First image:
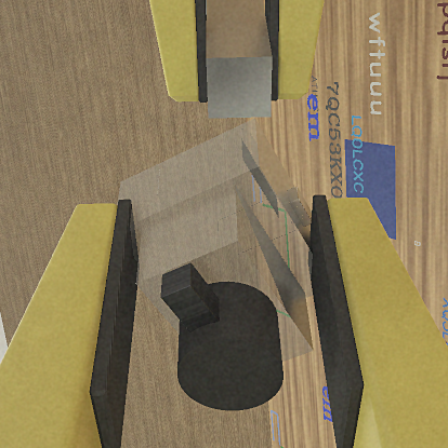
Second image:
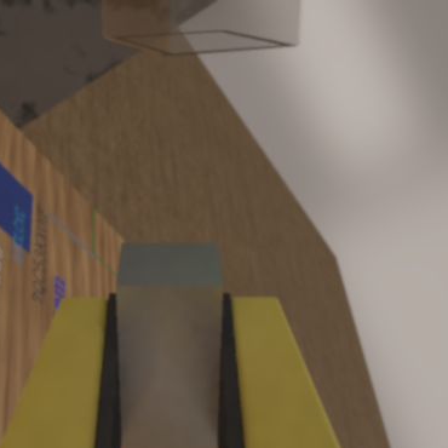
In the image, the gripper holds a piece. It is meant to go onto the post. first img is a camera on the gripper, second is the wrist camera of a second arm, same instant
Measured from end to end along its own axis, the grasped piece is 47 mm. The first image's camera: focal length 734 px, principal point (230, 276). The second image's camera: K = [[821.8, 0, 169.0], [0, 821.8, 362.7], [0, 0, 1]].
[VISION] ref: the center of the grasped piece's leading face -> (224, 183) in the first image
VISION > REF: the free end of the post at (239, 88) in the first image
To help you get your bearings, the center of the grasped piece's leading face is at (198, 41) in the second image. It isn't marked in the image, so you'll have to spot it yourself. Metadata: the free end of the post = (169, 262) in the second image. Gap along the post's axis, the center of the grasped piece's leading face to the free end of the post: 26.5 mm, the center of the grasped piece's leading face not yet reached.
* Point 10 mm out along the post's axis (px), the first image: (240, 109)
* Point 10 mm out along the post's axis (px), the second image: (169, 190)
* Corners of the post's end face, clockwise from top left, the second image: (121, 242), (217, 242), (223, 285), (115, 285)
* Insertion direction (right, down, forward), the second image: [0.00, 0.85, 0.53]
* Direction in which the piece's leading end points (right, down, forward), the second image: [0.00, 0.88, 0.48]
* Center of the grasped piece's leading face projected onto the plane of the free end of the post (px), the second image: (195, 242)
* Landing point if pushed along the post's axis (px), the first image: (222, 118)
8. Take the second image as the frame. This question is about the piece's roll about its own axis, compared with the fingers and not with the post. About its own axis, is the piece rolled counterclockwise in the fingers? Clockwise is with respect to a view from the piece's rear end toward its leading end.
Yes
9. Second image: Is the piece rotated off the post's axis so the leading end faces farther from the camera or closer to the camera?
Closer
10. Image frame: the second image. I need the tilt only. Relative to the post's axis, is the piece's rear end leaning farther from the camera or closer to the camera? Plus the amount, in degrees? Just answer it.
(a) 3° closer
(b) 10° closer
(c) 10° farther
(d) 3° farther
d
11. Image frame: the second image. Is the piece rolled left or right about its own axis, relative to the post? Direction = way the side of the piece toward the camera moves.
Right
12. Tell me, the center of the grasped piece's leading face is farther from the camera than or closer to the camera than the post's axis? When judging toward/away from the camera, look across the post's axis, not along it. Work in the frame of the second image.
Farther
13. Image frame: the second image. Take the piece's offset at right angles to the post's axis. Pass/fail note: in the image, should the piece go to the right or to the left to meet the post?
To the left
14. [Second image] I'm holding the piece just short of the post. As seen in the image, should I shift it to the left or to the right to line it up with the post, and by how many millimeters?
To the left, 3.5 mm
